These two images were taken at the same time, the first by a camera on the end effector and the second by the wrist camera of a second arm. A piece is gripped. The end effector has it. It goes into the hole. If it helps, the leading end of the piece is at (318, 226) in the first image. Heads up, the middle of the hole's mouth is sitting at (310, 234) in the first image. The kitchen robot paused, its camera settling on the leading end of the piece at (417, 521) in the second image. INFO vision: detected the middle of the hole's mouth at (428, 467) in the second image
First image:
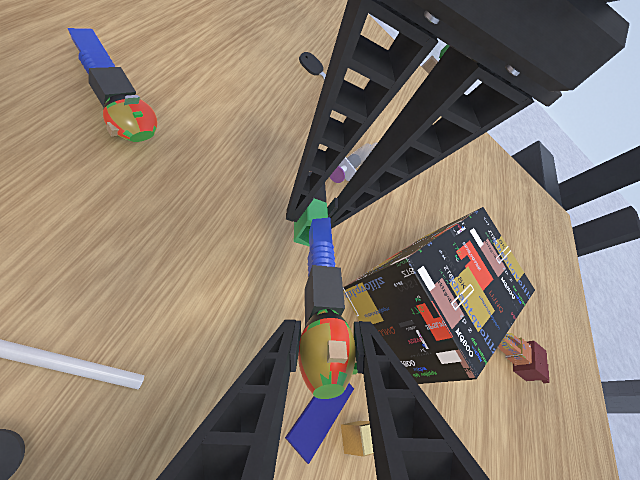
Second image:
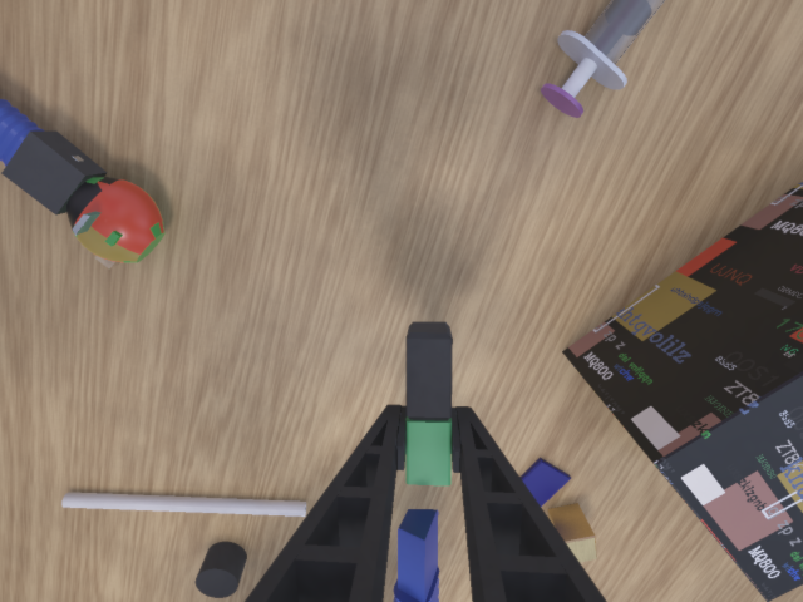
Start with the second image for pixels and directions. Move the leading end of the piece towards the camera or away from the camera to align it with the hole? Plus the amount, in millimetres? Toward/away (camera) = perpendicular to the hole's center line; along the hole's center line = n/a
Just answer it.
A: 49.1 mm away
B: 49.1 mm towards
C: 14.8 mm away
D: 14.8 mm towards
C
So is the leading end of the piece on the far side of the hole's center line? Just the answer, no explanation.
no
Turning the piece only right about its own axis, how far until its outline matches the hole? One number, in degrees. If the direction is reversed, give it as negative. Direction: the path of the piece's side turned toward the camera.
14.8
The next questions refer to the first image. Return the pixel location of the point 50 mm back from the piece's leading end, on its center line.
(323, 313)
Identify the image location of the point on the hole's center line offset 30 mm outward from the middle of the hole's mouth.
(312, 278)
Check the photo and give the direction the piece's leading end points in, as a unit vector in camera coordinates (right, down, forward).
[-0.04, -0.74, 0.67]
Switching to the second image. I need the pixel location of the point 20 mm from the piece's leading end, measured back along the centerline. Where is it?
(417, 586)
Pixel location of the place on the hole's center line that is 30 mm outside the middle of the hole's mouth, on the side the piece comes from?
(427, 556)
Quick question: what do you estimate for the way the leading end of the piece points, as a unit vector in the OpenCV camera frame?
[0.00, -0.99, -0.12]
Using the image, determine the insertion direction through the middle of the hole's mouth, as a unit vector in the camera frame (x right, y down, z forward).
[0.00, -0.99, -0.12]
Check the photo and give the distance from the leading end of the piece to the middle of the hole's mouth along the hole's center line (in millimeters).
7.7 mm
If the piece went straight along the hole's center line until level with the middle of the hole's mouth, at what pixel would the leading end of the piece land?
(417, 495)
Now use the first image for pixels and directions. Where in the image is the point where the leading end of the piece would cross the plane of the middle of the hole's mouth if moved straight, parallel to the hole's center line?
(318, 215)
